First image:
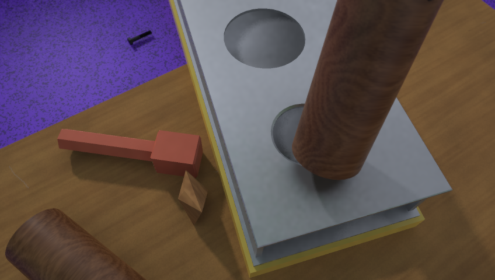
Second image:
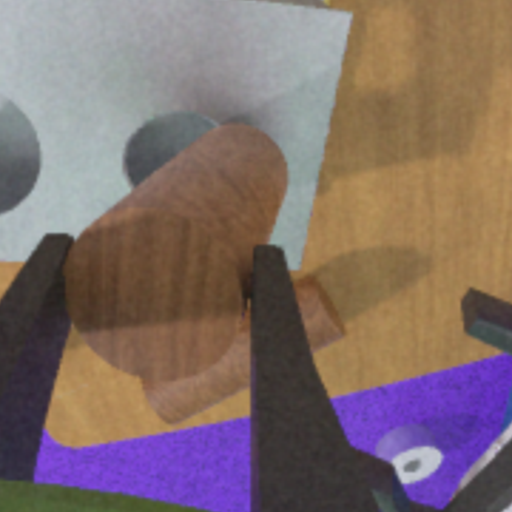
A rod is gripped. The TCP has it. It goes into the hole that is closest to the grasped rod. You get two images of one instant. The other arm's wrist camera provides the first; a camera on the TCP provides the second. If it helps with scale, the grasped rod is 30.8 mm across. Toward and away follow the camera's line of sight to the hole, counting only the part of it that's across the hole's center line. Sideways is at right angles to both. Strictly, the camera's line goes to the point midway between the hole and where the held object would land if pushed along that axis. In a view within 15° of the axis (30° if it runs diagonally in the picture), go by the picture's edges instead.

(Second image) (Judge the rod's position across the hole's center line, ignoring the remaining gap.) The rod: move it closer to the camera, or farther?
Closer
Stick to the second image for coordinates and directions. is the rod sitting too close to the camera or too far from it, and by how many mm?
too far from the camera, 3 mm
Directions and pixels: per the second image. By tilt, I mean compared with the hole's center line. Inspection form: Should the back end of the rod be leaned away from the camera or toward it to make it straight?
The back end should be leaned 17° away from the camera.
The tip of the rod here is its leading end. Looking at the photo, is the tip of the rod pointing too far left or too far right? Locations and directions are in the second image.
It's pointing too far right.
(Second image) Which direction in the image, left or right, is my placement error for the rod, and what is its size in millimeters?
Right, 16 mm
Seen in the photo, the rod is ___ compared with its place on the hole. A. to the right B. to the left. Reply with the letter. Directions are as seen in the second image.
A
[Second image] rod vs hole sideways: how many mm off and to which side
16 mm, right
